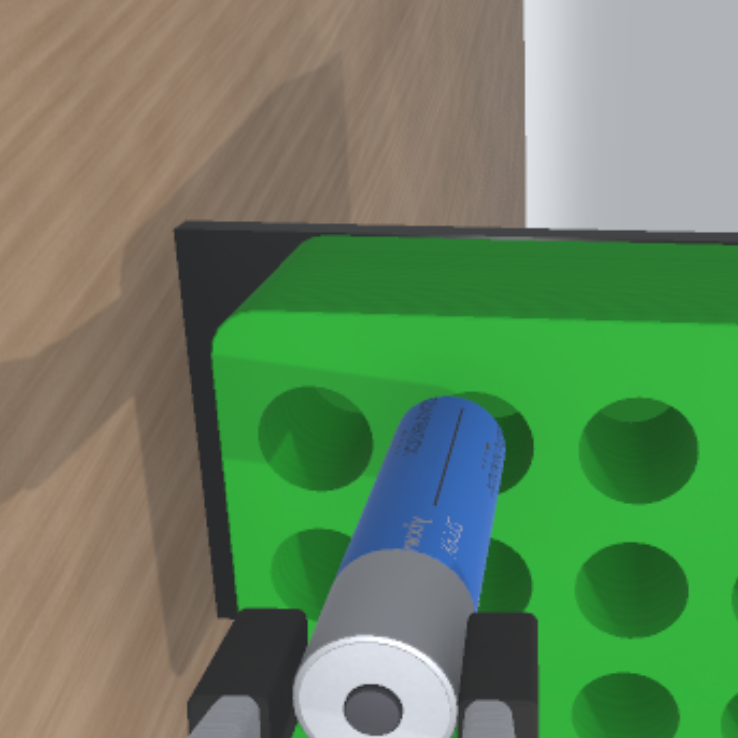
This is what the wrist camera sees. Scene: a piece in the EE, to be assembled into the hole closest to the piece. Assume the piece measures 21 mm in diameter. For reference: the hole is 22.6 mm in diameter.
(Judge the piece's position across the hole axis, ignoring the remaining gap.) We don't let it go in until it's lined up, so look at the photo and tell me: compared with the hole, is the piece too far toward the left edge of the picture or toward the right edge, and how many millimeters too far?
Toward the left edge, 5 mm
